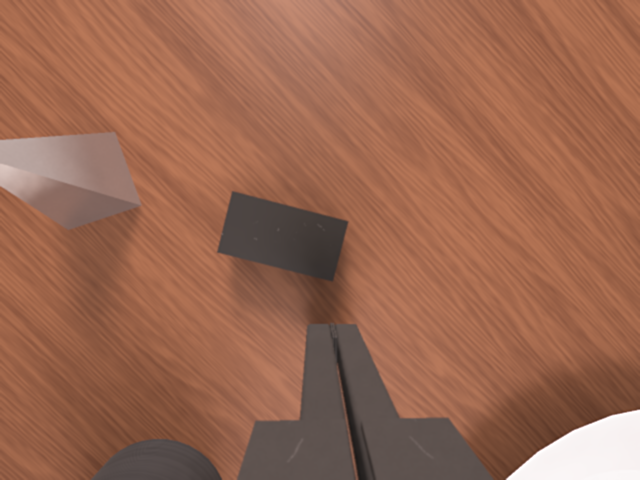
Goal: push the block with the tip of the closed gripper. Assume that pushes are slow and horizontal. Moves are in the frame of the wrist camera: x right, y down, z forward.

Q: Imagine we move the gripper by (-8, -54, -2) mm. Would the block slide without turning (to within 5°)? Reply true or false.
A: false
